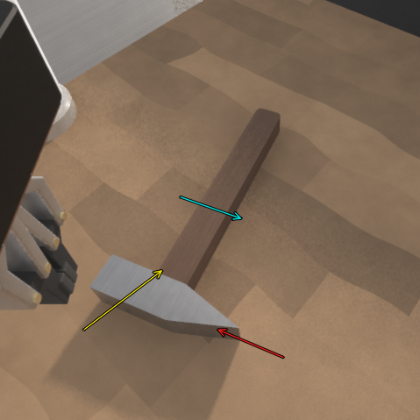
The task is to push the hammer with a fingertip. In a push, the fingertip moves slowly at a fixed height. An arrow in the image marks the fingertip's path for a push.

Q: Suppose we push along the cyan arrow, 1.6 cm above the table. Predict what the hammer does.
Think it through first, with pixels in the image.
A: The push goes from (180, 197) to (240, 218).
In the image, it goes mostly right.
The center of mass is at (166, 286).
The push's line passes above the center of mass.
Pushing right, above the center of mass, turns it clockwise.
Answer: It slides, and turns clockwise by about 30° (seen from above).
